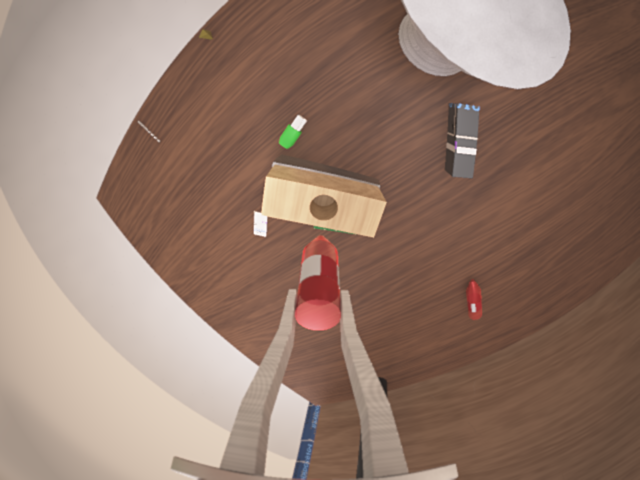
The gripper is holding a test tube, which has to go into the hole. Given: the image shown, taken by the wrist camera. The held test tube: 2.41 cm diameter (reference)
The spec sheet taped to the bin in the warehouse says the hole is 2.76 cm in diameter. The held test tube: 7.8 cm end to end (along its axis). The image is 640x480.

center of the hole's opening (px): (323, 207)
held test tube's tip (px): (320, 238)
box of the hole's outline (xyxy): [309, 194, 338, 220]
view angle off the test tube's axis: 31.0 deg
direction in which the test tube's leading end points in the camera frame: [0.02, -0.52, 0.85]
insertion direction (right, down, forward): [0.02, -0.52, 0.85]
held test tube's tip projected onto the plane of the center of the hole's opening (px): (321, 207)
